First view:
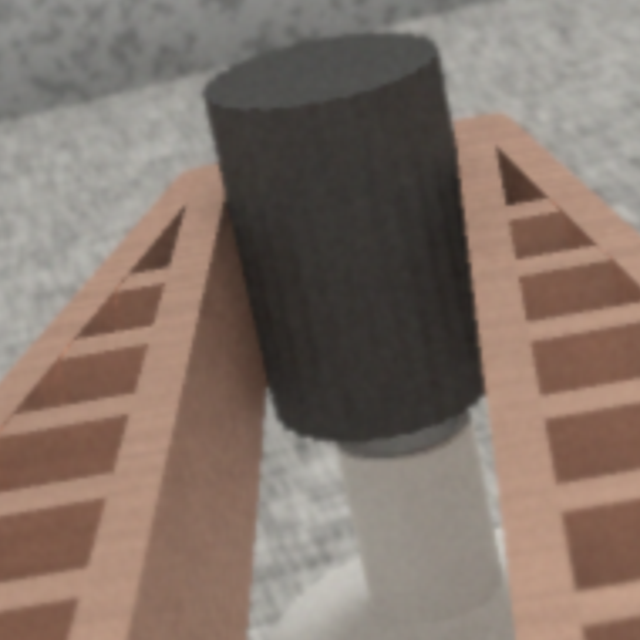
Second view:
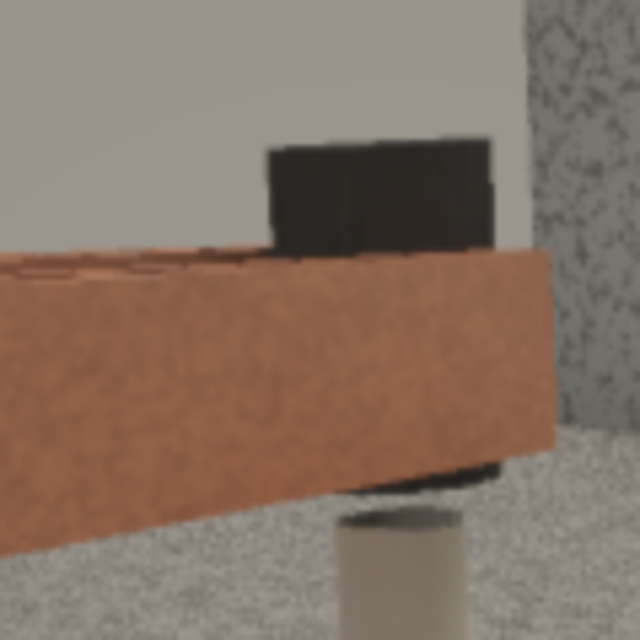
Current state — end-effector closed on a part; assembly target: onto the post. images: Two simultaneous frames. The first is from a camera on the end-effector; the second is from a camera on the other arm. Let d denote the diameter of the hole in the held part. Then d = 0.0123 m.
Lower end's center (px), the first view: (386, 390)
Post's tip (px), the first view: (402, 426)
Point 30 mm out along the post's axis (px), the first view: (323, 43)
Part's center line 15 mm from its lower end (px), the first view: (347, 202)
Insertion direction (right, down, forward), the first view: [0.18, 0.92, 0.36]
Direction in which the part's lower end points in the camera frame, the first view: [0.18, 0.92, 0.36]
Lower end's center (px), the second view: (394, 477)
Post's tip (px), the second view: (399, 517)
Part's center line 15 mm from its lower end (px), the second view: (384, 280)
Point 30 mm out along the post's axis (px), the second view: (377, 118)
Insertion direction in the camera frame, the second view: [0.05, 0.96, 0.26]
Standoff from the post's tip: 3 mm
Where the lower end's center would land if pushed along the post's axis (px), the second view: (396, 516)
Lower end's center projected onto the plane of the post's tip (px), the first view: (394, 427)

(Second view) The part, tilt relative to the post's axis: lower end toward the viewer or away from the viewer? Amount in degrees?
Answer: 0°

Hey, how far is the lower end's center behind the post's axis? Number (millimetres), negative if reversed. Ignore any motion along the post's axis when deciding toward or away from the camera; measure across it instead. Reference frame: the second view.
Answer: 1

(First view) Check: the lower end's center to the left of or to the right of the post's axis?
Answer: Left

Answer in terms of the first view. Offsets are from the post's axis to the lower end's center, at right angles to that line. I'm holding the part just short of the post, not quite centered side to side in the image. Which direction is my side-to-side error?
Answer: Leftward.
